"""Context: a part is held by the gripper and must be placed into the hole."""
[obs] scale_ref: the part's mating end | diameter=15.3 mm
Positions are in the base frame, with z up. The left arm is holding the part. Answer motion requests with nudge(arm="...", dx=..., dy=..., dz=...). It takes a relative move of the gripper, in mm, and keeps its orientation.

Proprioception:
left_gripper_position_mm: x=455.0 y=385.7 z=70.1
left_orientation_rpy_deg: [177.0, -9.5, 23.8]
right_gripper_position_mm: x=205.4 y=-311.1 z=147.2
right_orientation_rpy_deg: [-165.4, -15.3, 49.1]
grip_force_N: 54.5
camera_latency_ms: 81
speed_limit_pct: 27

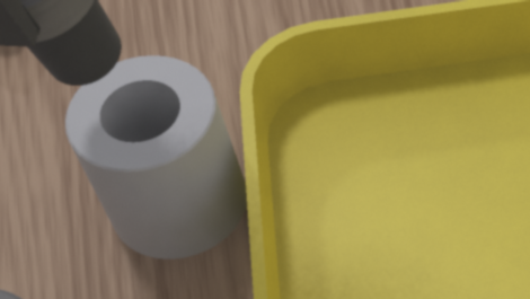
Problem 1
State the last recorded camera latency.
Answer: 81 ms
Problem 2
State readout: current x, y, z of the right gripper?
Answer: x=205.4 y=-311.1 z=147.2
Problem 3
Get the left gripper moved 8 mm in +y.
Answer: nudge(arm="left", dx=0.0, dy=8.0, dz=0.0)
